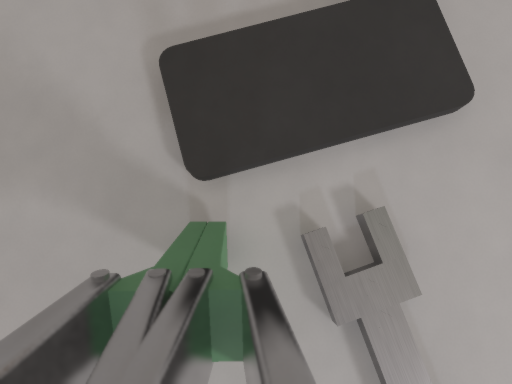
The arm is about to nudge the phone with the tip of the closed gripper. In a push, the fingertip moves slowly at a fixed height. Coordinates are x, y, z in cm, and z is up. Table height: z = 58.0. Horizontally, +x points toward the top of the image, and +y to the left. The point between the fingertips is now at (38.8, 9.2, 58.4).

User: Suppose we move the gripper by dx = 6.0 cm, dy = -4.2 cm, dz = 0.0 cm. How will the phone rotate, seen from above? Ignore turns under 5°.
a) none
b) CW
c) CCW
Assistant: b

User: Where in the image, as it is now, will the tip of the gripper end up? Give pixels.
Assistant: (301, 116)
